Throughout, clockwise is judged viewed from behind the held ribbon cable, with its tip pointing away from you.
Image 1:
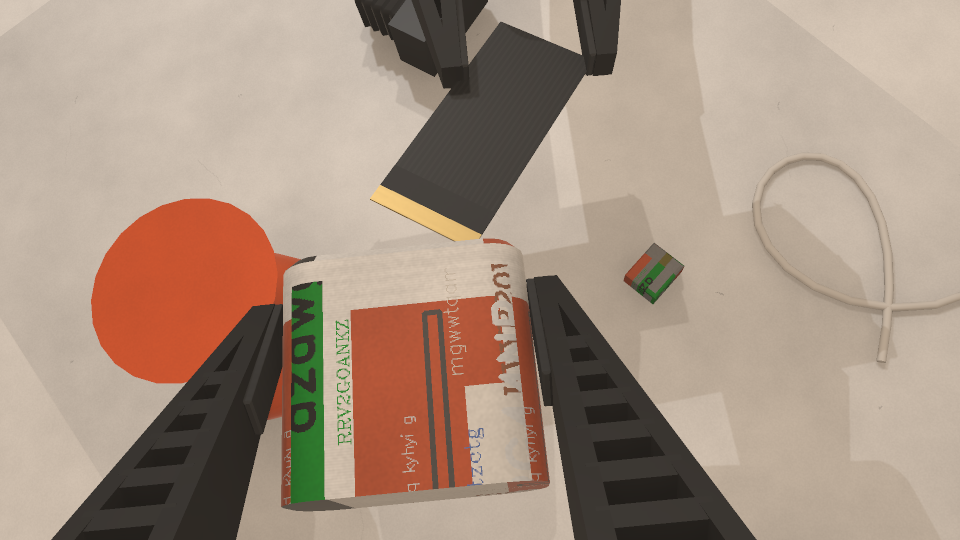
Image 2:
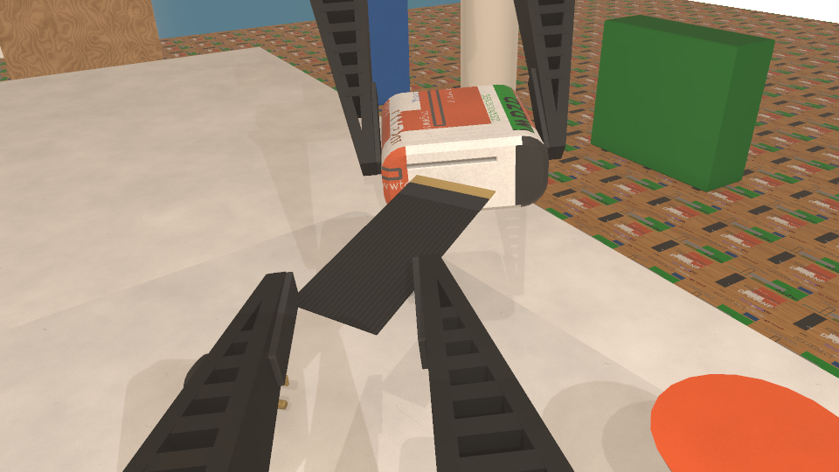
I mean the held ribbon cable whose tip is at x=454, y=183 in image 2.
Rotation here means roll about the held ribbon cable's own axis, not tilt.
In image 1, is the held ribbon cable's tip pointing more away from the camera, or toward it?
toward
